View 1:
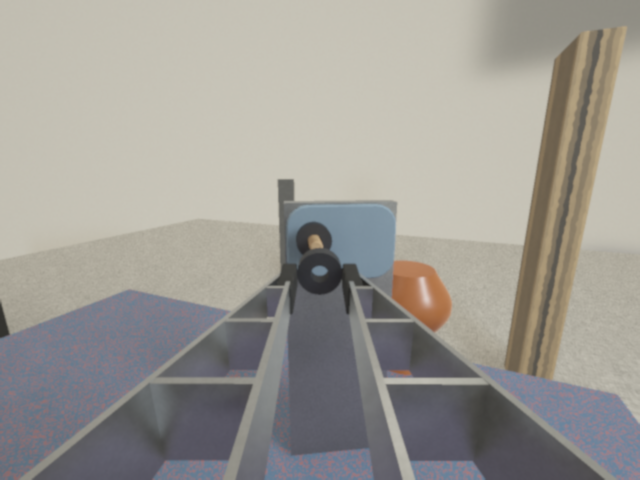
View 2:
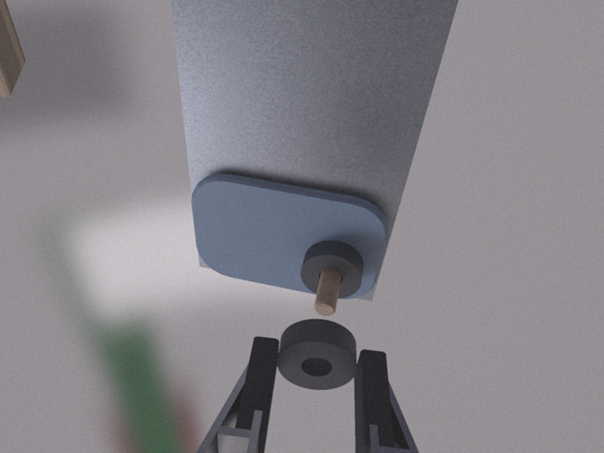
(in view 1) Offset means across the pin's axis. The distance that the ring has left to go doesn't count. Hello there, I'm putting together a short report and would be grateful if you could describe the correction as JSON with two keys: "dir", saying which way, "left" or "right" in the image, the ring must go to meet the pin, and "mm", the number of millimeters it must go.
{"dir": "right", "mm": 1.7}
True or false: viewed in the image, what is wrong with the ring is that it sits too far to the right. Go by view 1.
False
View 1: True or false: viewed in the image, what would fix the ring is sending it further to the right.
True
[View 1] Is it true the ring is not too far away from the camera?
No
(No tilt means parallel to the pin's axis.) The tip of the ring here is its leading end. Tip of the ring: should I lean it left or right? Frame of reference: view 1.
Left.
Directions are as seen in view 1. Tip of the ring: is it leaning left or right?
Right.
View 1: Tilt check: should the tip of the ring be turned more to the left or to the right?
left
